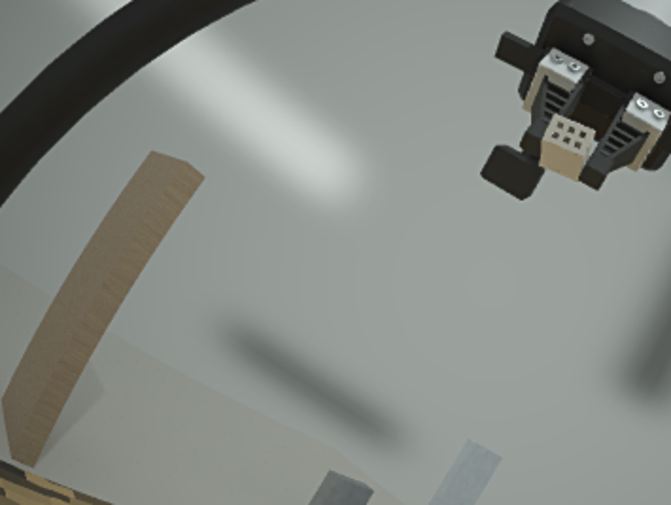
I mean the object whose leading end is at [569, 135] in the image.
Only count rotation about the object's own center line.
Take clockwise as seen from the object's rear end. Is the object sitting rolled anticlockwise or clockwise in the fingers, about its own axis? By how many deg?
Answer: Clockwise, 5 degrees
